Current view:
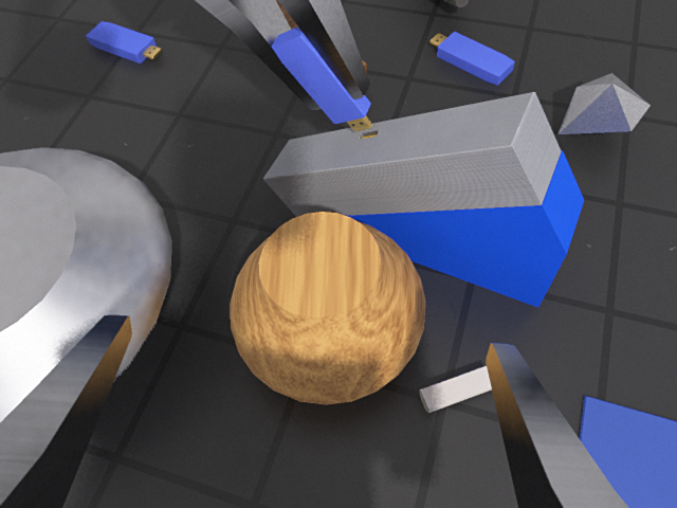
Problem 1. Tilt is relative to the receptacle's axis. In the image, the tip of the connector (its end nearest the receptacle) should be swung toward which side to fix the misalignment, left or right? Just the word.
left

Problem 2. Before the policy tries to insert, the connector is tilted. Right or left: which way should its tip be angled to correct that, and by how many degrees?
Left, 4 degrees

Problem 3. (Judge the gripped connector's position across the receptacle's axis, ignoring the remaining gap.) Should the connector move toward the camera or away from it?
toward

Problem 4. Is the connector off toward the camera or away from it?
away

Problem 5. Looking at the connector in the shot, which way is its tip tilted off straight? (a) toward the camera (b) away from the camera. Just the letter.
b

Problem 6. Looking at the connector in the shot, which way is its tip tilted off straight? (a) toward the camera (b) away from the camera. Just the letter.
b

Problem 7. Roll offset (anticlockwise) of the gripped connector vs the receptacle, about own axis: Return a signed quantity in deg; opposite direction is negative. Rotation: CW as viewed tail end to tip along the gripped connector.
+2
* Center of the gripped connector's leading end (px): [363, 128]
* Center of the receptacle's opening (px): [368, 134]
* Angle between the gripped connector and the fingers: 8°
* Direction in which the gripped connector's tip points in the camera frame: [0.57, 0.54, 0.62]
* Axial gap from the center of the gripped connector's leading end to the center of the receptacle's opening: 2.1 mm
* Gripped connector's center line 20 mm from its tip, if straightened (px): [333, 83]
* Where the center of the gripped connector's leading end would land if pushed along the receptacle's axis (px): [366, 132]
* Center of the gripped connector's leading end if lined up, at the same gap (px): [365, 130]
